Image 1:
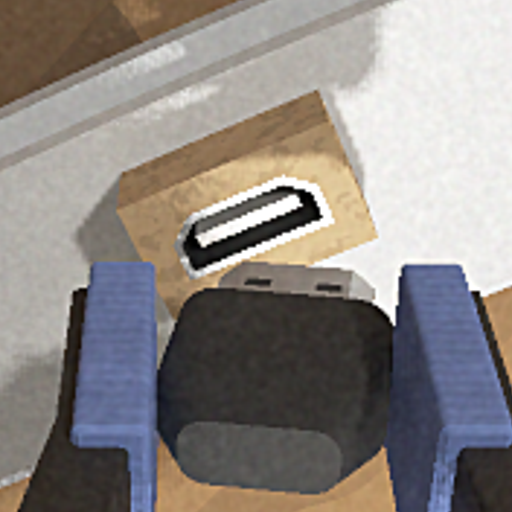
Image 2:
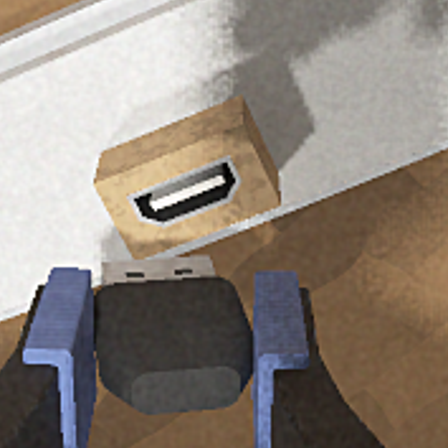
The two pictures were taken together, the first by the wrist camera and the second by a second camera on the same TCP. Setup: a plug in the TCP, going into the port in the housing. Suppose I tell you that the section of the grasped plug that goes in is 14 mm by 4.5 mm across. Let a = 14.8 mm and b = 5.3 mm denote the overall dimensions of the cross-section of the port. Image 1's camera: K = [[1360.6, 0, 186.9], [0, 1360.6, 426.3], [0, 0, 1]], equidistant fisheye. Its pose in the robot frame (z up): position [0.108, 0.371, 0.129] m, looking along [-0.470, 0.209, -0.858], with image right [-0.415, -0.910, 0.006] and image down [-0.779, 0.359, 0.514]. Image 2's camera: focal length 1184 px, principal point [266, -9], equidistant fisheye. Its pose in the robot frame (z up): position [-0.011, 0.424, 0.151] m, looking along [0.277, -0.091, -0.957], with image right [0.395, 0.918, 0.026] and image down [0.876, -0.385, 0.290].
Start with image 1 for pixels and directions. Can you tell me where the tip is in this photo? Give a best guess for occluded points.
[297, 285]

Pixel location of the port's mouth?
[248, 223]

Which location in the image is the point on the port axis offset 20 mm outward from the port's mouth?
[259, 308]

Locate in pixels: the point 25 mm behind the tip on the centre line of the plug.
[263, 437]

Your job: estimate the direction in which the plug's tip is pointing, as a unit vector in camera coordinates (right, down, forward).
[0.17, -0.54, 0.82]

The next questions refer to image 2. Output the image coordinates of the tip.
[155, 273]

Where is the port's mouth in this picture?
[187, 195]

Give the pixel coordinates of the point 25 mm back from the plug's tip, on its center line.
[182, 377]

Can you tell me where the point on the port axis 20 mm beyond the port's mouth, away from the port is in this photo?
[181, 265]

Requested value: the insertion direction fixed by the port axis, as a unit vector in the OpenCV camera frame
[-0.03, -0.29, 0.96]

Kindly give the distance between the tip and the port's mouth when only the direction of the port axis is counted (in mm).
19.1 mm

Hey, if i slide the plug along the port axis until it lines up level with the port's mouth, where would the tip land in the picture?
[163, 206]

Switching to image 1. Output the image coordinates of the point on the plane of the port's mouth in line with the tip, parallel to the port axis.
[283, 207]

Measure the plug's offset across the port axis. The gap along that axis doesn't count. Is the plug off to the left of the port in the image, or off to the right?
It's off to the right.

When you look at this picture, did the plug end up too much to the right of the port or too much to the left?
right

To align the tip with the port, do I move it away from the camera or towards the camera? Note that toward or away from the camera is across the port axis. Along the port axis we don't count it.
Away

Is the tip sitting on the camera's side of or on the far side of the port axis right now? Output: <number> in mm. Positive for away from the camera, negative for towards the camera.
-1.2

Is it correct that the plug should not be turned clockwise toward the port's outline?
Yes

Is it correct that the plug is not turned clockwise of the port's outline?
No

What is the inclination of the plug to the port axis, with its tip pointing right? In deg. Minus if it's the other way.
10

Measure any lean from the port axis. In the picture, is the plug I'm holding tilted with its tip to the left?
No

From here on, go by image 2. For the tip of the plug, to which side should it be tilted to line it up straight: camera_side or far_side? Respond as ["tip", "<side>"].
["tip", "camera_side"]

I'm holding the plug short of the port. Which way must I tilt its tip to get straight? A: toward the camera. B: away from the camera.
A
